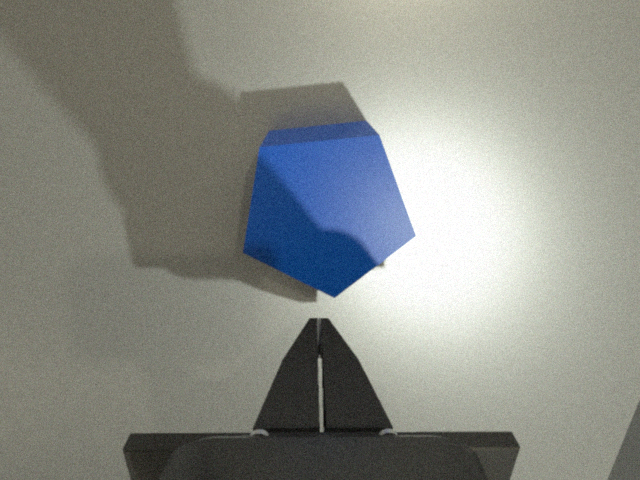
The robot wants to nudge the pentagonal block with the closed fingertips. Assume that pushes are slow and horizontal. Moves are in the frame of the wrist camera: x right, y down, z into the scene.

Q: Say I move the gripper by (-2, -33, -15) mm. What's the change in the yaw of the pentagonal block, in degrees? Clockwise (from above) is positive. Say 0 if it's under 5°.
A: 0
